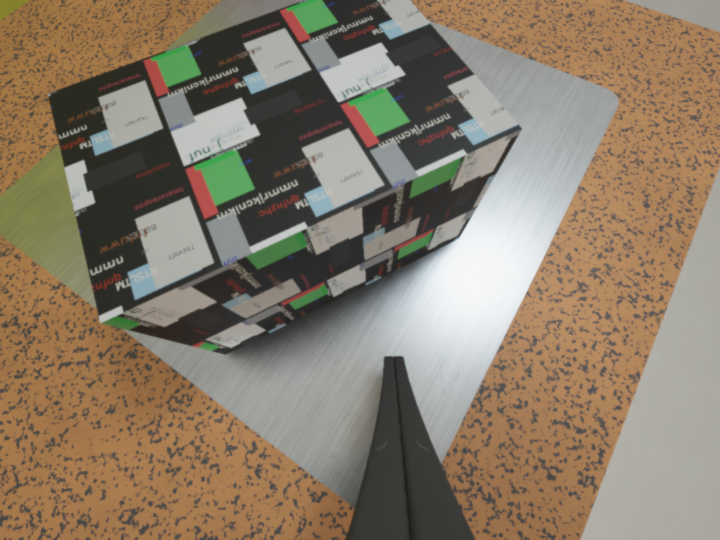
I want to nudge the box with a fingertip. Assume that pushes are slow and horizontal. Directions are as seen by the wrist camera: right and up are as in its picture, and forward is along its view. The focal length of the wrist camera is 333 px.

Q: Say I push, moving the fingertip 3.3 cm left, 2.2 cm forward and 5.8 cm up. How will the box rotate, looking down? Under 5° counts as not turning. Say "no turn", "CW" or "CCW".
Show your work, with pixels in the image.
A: The push goes from (393, 363) to (325, 240).
In the image, it goes mostly up.
The center of mass is at (297, 181). Projected to the push's height, it's at (307, 211).
The push's line passes through the center of mass.
Pushing up, through the center of mass, slides it with almost no turn.
Answer: no turn
